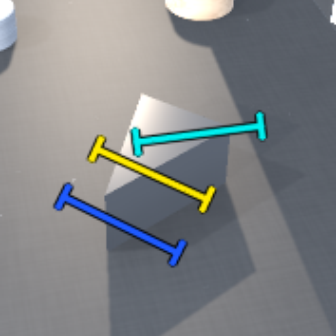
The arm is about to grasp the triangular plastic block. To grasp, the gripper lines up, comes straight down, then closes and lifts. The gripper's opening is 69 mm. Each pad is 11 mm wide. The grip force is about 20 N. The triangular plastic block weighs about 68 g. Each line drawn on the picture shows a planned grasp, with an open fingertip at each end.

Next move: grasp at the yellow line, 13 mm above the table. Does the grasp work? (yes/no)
yes
